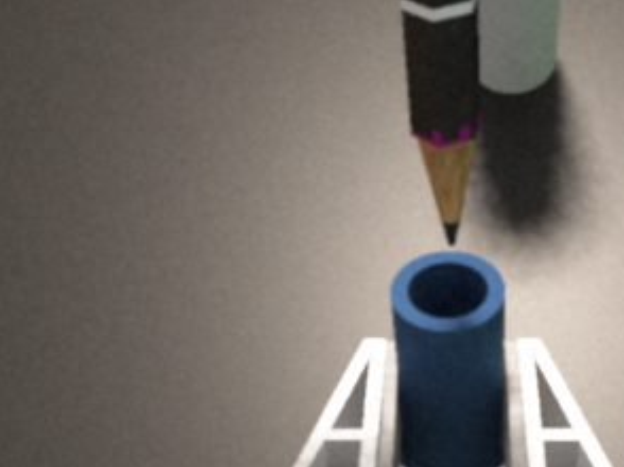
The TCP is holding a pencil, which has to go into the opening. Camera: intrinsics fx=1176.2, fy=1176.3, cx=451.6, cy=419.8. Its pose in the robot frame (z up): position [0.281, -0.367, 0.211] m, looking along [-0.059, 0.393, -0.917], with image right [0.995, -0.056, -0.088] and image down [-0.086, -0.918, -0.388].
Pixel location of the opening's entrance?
(447, 289)
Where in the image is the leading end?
(451, 244)
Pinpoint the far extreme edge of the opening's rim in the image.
(447, 262)
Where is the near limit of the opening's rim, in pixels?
(448, 318)
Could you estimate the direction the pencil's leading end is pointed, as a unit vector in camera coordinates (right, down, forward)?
[0.04, 0.67, 0.75]
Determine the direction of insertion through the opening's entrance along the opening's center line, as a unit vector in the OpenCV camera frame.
[0.02, 0.64, 0.77]
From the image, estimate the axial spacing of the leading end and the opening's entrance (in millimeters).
9.1 mm
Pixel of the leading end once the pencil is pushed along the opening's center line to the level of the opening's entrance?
(453, 303)
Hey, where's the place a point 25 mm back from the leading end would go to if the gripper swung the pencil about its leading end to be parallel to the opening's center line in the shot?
(446, 40)
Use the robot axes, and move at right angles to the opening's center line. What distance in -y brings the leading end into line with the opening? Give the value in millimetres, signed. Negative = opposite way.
-2.2
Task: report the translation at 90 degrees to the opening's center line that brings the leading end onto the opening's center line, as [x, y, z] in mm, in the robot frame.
[-0.6, 2.2, -0.6]
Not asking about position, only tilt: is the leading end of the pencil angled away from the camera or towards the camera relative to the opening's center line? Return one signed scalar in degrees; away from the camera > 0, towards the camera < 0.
-2
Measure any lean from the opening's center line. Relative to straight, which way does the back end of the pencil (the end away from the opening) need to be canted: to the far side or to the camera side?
Camera side
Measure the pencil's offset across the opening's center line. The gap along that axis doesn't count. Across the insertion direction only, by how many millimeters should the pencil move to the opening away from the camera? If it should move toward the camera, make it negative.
+2.3 mm
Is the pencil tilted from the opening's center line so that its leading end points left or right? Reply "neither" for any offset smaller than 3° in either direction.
neither
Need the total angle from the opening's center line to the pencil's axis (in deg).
2°
